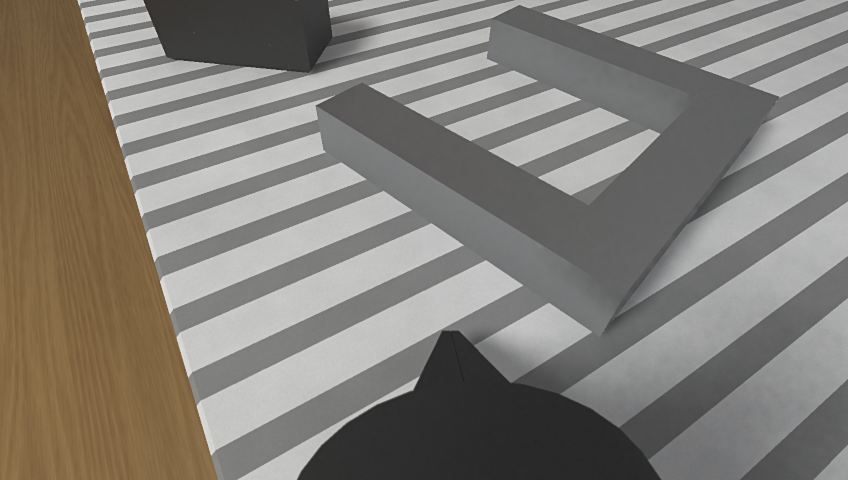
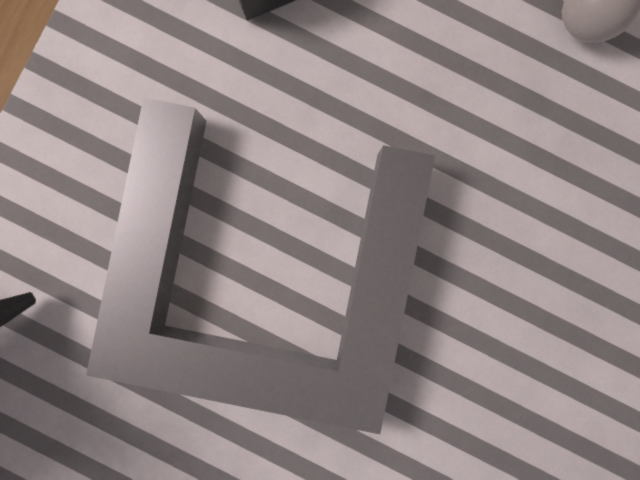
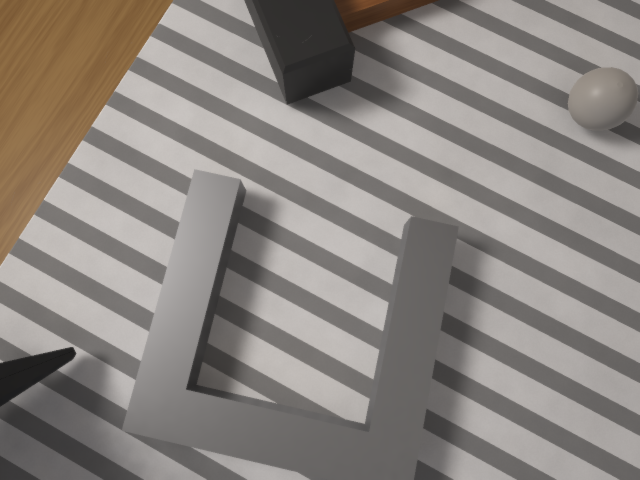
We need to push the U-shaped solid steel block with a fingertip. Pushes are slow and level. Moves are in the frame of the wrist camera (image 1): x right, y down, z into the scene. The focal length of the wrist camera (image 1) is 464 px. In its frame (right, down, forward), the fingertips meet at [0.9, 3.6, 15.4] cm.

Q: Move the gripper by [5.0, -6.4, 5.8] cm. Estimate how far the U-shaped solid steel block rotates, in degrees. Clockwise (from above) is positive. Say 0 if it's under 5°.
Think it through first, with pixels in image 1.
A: The push goes from [449, 347] to [551, 178].
In image 1, it goes mostly up.
The center of mass is at [576, 137].
The push's line passes through the center of mass.
Pushing up, through the center of mass, slides it with almost no turn.
Answer: 0
